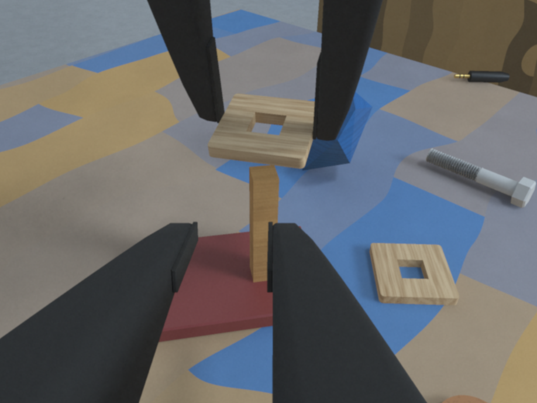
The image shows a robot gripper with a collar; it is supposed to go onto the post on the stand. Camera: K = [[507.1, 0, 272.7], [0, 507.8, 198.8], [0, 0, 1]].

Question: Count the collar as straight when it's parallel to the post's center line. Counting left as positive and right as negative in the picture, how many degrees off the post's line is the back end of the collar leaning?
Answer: 3°

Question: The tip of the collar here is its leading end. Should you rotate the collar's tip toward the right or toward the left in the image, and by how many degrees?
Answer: Toward the left, 3°

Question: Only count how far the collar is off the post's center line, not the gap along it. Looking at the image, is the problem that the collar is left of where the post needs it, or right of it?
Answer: It's right of it.

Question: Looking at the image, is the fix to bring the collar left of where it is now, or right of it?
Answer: The fix is to bring it left.

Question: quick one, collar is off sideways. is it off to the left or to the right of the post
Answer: to the right

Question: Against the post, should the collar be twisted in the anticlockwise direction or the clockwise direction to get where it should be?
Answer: anticlockwise

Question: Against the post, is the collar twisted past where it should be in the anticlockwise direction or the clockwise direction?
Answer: clockwise

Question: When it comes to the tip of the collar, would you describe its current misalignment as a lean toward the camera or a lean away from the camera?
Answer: Away

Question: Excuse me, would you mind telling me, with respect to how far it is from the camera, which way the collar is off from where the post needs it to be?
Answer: Too far from the camera
